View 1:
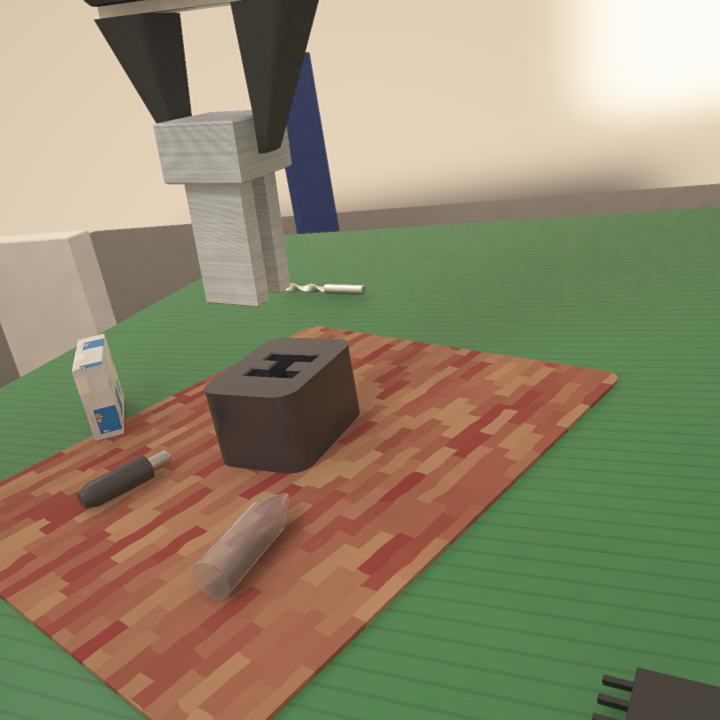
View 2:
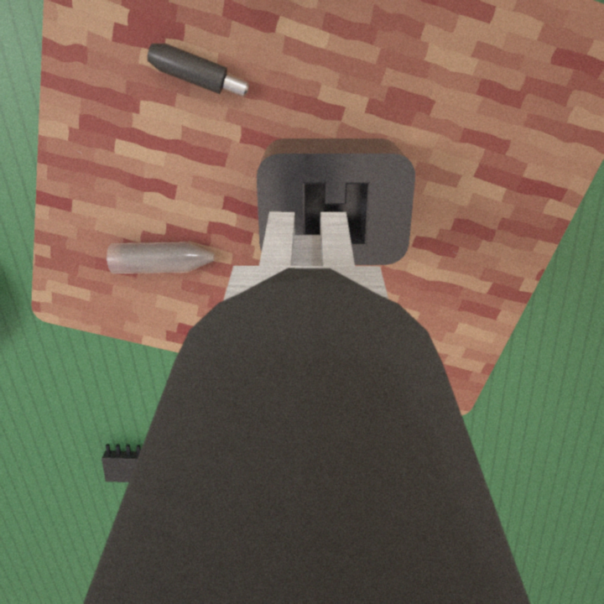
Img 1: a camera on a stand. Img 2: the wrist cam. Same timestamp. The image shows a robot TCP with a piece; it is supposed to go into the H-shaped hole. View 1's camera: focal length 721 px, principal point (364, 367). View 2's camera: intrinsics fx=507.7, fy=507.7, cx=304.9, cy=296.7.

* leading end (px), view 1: (249, 295)
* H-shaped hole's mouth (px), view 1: (281, 364)
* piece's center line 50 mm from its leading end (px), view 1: (234, 203)
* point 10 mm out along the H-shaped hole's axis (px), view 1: (278, 348)
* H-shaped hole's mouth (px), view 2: (335, 215)
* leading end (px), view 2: (307, 245)
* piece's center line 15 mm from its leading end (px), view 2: (307, 260)
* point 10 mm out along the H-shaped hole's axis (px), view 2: (336, 221)
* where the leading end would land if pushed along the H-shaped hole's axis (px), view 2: (307, 214)
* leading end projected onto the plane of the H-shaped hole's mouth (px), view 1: (267, 375)
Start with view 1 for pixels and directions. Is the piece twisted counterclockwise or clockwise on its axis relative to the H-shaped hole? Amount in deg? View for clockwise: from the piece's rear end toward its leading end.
0°
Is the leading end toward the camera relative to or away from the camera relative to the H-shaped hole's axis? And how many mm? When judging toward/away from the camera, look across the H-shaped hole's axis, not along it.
toward, 11.7 mm
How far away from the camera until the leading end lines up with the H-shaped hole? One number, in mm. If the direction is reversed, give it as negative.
+11.7
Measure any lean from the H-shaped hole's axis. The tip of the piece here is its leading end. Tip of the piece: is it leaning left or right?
Left.
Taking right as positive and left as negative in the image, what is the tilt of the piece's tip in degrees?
-3°
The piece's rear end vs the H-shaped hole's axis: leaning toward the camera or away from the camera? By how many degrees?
toward, 3°
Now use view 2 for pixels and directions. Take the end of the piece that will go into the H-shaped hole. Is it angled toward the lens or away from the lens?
Toward the lens
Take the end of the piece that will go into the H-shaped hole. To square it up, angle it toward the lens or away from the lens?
Away from the lens
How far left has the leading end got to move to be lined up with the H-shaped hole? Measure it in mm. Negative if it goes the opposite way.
-14.9
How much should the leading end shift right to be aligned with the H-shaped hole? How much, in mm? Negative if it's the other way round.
+14.9
